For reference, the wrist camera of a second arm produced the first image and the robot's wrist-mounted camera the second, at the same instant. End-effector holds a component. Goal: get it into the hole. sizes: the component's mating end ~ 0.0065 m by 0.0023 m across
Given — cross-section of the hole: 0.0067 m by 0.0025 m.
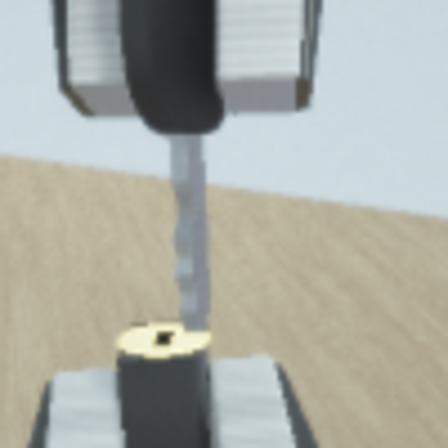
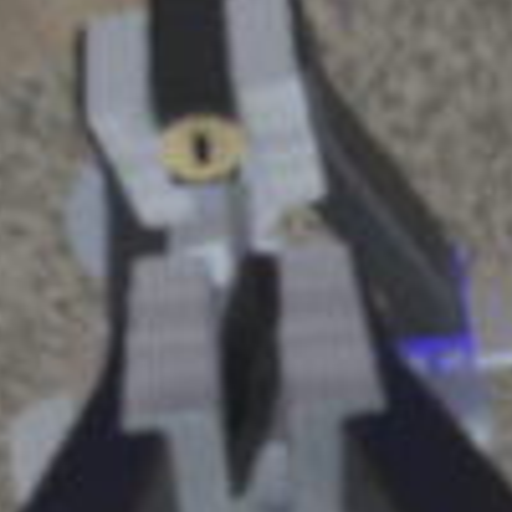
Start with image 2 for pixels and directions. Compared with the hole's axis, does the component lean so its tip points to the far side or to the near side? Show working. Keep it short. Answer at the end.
Tip at (237, 185)
50 mm back along its center line: (244, 445)
If it were straight, that would be at (260, 488)
The difference has a component of 36.7 px to the near side
At about 3.97 px/mm, that's 36.7 / 3.97 = 9.2 mm
Its back end leans asin(9.2 / 50) = 11° that way, so its tip points to the far side
Final answer: Far side
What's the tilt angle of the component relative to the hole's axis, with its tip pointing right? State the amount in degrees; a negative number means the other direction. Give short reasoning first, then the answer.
Tip at (237, 185)
50 mm back along its center line: (244, 445)
If it were straight, that would be at (260, 488)
The difference has a component of 13.6 px left
At about 8.33 px/mm, that's 13.6 / 8.33 = 1.6 mm
Its back end leans asin(1.6 / 50) = 2° that way, so its tip points right
Final answer: 2
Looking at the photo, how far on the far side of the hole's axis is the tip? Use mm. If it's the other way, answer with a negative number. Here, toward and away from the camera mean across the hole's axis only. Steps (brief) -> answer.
Image 2: tip at (237, 185), hole at (201, 149)
Image 1: tip at (194, 333), hole at (163, 339)
Let g be the gap along the axis, d the offset away from image 2's camera, and s the offset to the right in image 2
s ≈ 4.9 mm
In image 2 it looks 5.5 mm out along the axis: 0.72 g + 0.7 d - 0.01 s = 5.5
In image 1 it looks 0.5 mm out along the axis: 0.94 g - 0.33 d - 0.05 s = 0.5
Solving: g = 2.6 mm, d = 5.2 mm
Final answer: 5.2
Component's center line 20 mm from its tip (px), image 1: (187, 173)
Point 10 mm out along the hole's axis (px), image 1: (160, 267)
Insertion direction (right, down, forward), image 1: [0.06, 0.90, 0.44]
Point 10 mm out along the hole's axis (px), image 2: (203, 201)
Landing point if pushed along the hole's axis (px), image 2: (236, 171)
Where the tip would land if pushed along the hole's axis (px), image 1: (195, 353)
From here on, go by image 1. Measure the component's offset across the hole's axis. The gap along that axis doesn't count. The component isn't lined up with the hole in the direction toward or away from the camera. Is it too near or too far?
Too near
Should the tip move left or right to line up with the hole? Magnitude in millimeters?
4.2 mm left
